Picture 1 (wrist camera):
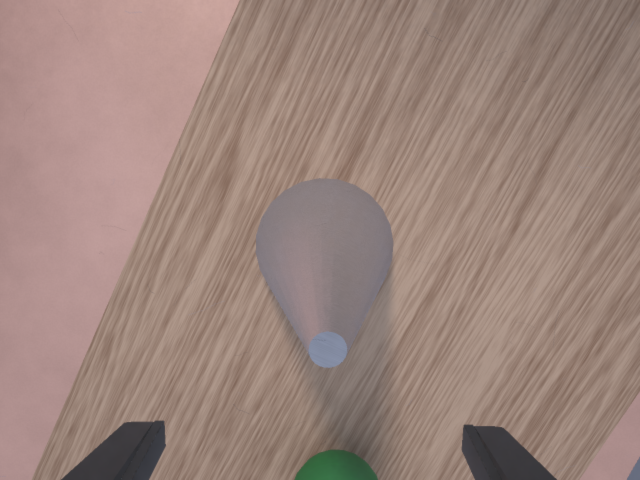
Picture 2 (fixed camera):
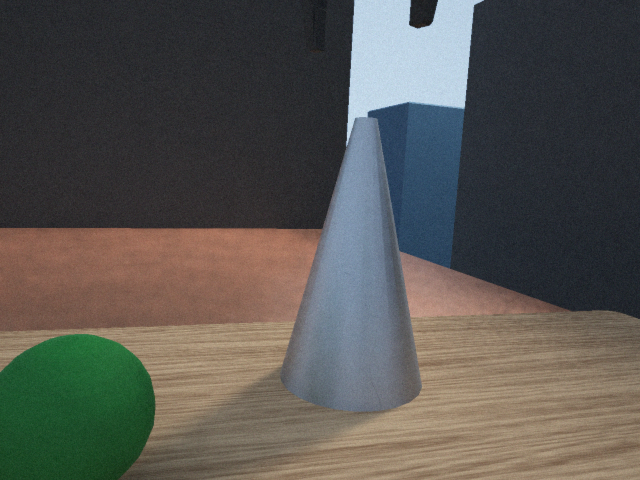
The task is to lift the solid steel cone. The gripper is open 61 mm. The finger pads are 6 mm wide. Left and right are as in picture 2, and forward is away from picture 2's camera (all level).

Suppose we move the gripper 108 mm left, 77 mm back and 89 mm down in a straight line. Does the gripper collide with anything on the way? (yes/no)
no
